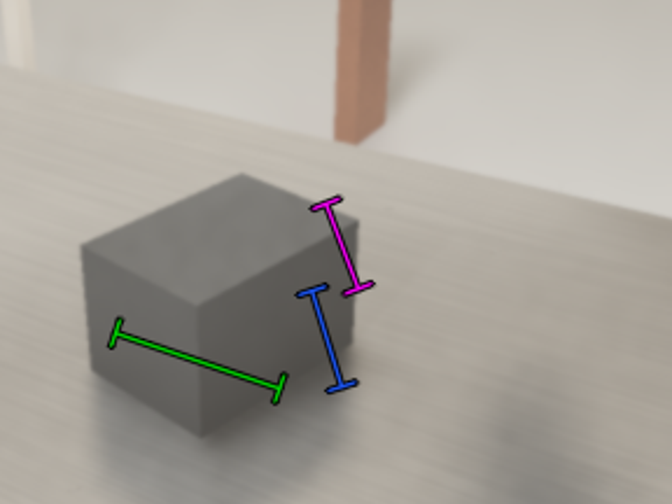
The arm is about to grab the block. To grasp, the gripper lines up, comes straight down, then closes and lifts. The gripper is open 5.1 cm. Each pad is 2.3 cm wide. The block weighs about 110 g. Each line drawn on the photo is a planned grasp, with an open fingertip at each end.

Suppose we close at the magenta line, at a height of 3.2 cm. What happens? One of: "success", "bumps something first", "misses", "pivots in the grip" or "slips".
slips
